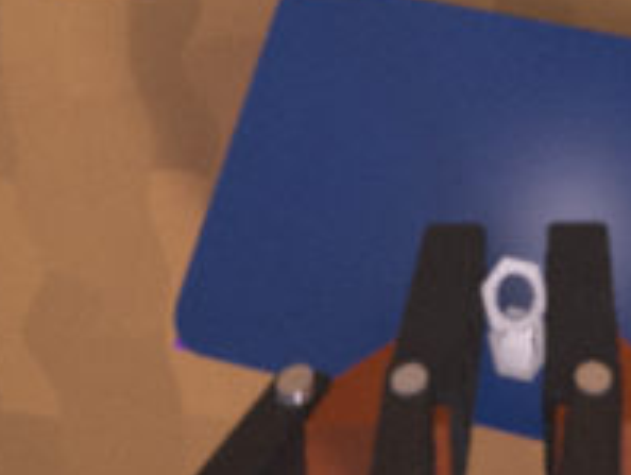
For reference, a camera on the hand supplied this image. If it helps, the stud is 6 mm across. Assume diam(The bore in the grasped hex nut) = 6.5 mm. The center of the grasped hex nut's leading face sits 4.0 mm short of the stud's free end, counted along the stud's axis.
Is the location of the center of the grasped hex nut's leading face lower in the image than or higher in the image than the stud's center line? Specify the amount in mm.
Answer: higher, 7.9 mm

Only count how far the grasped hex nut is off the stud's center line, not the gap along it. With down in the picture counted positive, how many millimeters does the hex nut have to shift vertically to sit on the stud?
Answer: 7.9 mm
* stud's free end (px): [516, 349]
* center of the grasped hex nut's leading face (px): [515, 293]
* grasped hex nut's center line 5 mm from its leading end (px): [514, 295]
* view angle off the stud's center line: 7°
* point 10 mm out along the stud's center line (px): [512, 356]
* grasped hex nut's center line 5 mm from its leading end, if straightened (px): [513, 295]
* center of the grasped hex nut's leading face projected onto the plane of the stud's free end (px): [517, 292]
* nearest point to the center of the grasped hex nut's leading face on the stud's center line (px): [514, 352]
